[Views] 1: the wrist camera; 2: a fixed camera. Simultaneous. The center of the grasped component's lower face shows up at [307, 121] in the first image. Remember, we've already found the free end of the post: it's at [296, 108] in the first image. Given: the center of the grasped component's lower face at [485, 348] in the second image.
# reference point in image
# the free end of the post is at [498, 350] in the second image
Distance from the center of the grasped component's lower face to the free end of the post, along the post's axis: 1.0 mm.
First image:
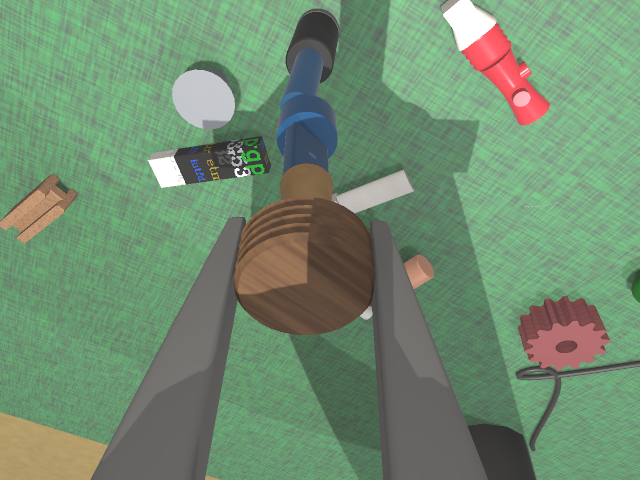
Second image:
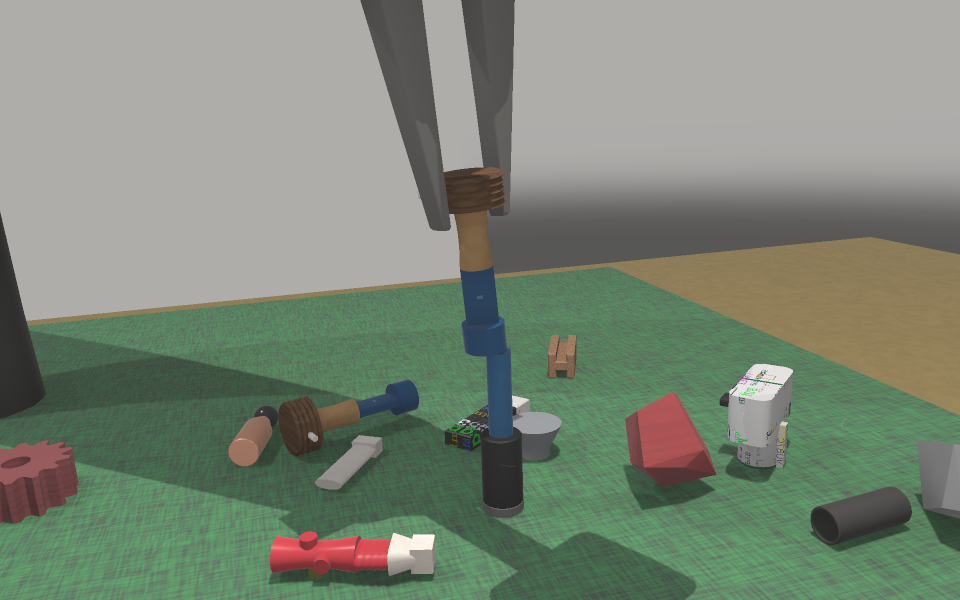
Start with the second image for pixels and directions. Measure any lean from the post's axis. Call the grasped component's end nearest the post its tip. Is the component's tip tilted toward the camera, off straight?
No.

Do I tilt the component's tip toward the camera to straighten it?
Yes.

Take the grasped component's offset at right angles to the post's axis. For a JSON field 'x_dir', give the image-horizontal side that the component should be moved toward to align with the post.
right

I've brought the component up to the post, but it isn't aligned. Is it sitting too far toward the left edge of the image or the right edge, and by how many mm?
The left edge, 5.3 mm

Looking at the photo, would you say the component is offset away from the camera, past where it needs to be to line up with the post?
Yes

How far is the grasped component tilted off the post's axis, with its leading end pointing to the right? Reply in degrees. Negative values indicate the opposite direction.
4

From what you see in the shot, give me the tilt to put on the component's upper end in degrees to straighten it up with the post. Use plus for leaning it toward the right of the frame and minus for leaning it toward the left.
4°
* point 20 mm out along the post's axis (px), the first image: [288, 139]
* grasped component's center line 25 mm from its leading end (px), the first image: [306, 163]
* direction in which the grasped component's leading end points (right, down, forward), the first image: [-0.01, -0.65, 0.76]
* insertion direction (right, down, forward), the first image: [0.09, -0.65, 0.76]
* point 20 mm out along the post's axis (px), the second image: [496, 305]
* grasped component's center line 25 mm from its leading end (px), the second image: [479, 293]
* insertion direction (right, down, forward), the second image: [0.04, 0.97, 0.25]
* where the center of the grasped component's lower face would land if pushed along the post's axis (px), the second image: [485, 350]
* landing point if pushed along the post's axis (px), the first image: [307, 120]

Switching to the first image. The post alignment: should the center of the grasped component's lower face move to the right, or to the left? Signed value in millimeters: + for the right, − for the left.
-4.3

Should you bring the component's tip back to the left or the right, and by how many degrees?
The right, 5°

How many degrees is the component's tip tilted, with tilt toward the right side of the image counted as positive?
-5°
